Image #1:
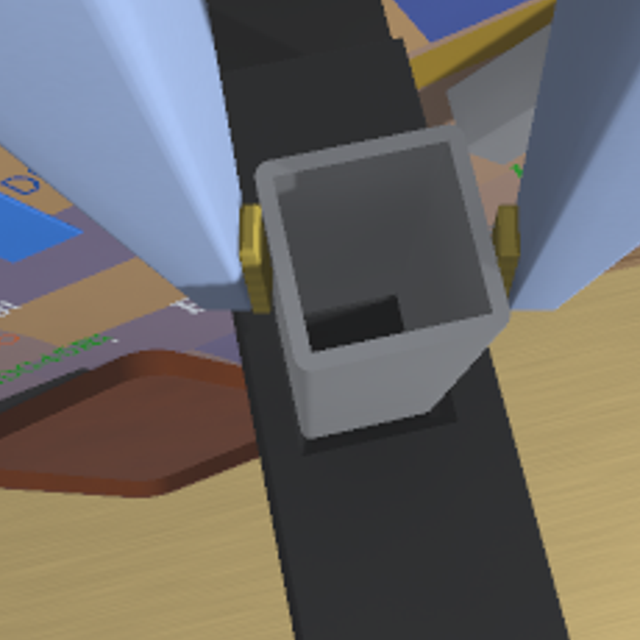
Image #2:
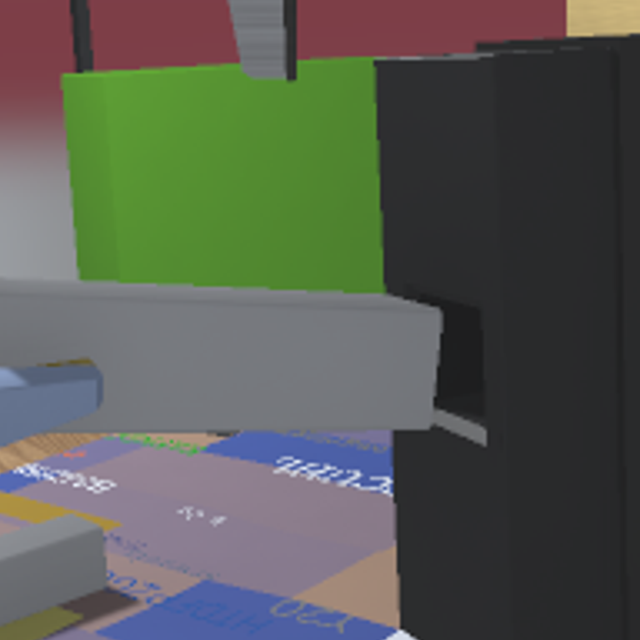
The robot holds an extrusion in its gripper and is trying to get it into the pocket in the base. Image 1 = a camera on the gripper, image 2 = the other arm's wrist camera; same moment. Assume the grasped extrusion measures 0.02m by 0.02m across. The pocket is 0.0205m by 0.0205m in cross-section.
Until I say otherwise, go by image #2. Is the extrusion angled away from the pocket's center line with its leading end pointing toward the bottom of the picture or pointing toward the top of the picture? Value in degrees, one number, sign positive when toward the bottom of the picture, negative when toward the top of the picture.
9.6

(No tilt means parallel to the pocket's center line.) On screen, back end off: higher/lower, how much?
Higher, 9.6°

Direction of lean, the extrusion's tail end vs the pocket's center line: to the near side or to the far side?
near side

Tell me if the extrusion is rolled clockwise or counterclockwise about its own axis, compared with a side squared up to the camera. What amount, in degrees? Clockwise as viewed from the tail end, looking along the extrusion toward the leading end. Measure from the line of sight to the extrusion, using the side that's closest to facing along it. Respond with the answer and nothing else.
9.8° clockwise

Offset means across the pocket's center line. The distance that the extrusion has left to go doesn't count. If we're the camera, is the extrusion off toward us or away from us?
toward us

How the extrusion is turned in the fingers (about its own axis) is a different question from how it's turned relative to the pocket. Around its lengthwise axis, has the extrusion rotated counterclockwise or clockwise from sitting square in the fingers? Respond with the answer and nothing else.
counterclockwise
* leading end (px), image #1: [354, 359]
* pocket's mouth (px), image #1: [362, 363]
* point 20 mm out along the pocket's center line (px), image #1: [361, 320]
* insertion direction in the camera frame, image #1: [0.01, 0.39, 0.92]
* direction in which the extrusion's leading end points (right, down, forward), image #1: [-0.04, 0.23, 0.97]
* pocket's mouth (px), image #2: [443, 360]
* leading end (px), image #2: [405, 360]
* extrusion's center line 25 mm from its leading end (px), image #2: [270, 357]
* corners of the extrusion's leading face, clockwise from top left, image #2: [382, 293], [443, 309], [430, 432], [371, 406]
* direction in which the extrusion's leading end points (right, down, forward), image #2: [0.89, 0.05, 0.46]
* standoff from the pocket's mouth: 8.5 mm
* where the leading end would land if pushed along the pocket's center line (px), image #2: [448, 352]
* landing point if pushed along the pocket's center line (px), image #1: [355, 376]
